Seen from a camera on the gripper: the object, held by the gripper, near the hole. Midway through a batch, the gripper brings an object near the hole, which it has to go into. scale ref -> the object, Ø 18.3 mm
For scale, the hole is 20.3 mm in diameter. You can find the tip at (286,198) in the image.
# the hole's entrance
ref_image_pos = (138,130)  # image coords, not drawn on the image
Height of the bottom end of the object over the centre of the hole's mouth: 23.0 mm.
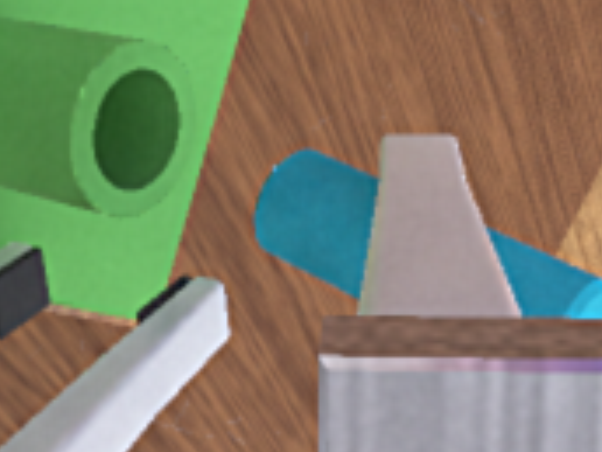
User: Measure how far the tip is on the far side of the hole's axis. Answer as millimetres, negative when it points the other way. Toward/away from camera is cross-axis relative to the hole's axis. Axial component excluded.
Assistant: +13

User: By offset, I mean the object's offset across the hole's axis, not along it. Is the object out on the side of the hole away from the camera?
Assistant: Yes

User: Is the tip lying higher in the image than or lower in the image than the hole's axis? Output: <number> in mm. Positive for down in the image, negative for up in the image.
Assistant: +6

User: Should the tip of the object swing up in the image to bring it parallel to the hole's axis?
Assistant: no
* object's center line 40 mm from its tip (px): (491,297)
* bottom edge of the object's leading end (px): (269,243)
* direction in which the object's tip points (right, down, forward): [-0.78, -0.36, 0.51]
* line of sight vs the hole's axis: 48°
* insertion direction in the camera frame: [-0.83, -0.18, 0.53]
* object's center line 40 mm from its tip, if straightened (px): (505,249)
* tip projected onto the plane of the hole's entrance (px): (180,174)
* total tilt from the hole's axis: 10°
